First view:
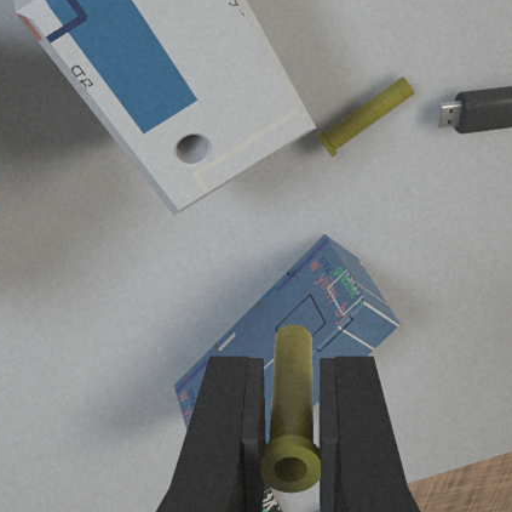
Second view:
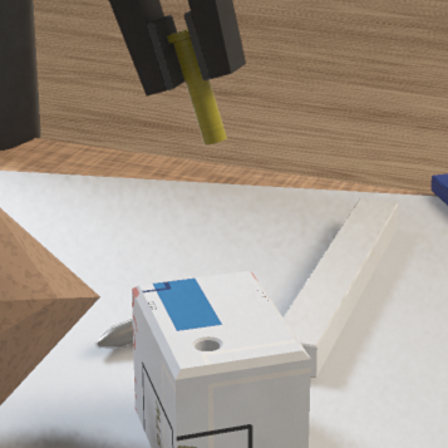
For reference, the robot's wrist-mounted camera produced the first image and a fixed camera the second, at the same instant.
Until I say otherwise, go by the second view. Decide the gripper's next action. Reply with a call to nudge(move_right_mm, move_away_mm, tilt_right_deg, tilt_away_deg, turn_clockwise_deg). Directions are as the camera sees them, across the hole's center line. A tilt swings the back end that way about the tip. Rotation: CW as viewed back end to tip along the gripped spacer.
nudge(-2.5, 2.9, 16, -13, 0)

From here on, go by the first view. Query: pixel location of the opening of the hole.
[192, 151]

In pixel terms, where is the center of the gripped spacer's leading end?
[293, 340]

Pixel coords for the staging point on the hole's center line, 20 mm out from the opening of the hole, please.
[214, 198]

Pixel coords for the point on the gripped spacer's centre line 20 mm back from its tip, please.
[291, 419]

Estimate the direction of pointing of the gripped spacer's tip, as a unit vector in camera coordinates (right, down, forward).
[0.00, -0.48, 0.88]

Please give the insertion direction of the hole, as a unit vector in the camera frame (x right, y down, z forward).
[-0.32, -0.57, 0.75]

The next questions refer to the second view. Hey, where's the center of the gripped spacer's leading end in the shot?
[215, 141]

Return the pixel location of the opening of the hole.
[207, 344]

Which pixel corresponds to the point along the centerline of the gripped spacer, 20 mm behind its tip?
[193, 68]

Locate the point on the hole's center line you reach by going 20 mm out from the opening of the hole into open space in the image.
[207, 280]

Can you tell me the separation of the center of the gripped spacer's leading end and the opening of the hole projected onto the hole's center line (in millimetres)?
62

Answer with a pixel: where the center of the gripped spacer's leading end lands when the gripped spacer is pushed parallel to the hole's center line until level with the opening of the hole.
[216, 348]

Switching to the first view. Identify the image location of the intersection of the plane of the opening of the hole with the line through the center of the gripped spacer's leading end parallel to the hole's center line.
[206, 158]

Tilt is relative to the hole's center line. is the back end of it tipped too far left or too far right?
left

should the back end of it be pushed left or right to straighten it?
right
